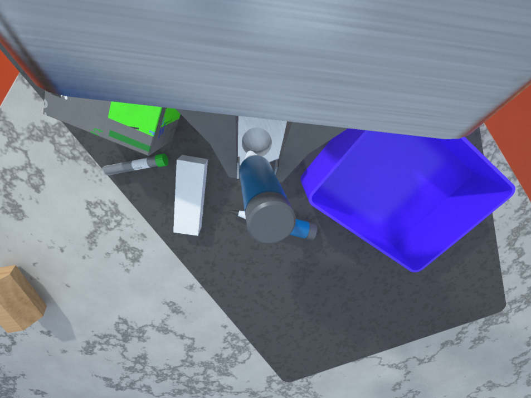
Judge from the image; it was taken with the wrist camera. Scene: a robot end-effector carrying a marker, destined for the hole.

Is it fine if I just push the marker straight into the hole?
No. Tilt the marker's tail end 7° left, pivoting on its leading end. Move the marker 5 mm right. Then guide it straight in.
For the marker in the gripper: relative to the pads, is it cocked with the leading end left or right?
left
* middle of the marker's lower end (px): [249, 150]
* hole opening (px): [256, 142]
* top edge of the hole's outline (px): [256, 127]
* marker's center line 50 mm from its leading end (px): [257, 176]
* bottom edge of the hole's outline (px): [257, 157]
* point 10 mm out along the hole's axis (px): [256, 145]
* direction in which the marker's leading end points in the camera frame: [-0.15, -0.42, 0.90]
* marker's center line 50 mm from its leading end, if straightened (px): [245, 174]
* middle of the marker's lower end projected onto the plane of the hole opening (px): [250, 141]
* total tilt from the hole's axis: 7°
